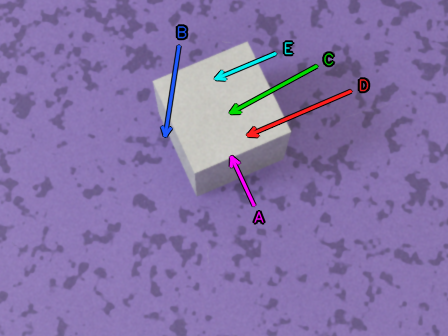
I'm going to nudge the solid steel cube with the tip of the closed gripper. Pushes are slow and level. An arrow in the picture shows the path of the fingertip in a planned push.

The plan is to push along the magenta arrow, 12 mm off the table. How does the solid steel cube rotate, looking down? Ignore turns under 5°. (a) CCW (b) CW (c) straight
c
